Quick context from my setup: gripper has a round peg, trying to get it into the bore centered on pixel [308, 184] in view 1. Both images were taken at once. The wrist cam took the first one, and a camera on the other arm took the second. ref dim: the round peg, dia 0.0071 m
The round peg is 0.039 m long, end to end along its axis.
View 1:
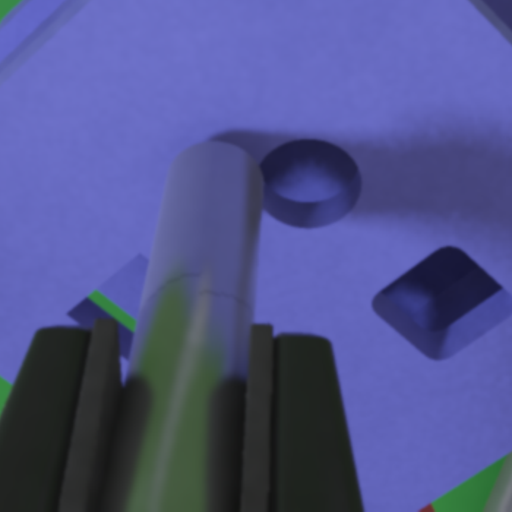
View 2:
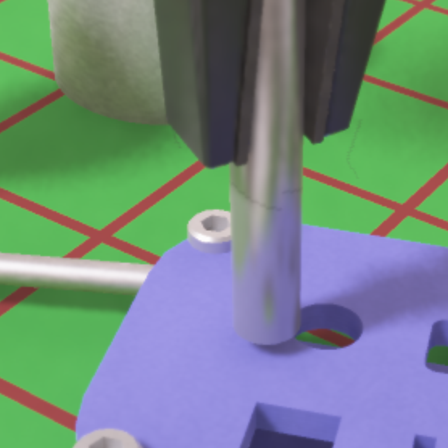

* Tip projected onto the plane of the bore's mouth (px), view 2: (266, 339)
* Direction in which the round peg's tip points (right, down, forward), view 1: [0.02, -0.45, 0.89]
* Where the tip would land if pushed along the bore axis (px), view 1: (216, 168)
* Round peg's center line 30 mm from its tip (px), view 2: (265, 67)
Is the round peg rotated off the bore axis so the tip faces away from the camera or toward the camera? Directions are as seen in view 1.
Away
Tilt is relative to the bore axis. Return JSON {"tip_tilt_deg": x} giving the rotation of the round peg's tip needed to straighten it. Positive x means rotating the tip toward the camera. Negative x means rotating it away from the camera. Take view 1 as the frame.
{"tip_tilt_deg": 2.0}
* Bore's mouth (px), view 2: (326, 326)
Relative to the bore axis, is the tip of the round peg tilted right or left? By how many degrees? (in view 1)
Right, 0.5 degrees
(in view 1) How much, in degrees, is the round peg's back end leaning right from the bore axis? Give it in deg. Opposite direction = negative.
-0.5
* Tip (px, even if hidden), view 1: (215, 180)
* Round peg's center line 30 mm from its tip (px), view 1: (174, 484)
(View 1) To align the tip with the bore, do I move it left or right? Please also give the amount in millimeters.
Right, 6.9 mm
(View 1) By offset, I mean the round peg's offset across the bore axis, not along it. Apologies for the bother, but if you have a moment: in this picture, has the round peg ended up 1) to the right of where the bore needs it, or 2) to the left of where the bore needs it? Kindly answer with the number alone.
2
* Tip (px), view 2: (266, 327)
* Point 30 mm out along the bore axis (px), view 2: (342, 77)
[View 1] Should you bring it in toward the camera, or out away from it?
Out away from it
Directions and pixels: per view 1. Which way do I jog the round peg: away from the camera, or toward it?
away
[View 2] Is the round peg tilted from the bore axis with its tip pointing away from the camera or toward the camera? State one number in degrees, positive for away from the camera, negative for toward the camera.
-1.5
